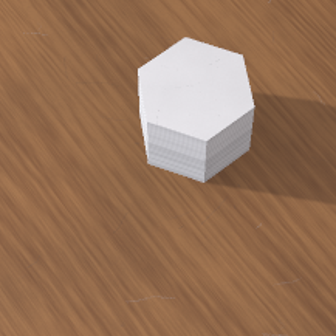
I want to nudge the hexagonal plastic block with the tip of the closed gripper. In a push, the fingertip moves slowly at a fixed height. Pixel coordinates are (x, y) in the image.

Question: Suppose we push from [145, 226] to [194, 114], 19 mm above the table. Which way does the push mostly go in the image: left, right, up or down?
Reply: up

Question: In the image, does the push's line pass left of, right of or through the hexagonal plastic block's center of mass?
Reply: Through it

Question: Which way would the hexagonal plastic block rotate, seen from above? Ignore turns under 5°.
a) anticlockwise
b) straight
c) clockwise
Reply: b
